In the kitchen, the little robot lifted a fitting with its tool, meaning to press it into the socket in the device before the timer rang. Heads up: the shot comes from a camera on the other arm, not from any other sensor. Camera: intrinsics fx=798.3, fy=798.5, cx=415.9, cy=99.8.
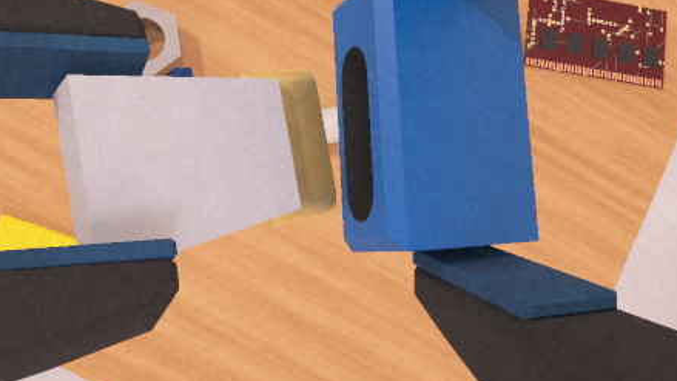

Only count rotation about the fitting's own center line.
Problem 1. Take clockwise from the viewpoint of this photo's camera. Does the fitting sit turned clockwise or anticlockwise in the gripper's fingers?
Clockwise
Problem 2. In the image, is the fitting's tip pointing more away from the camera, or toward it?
Away
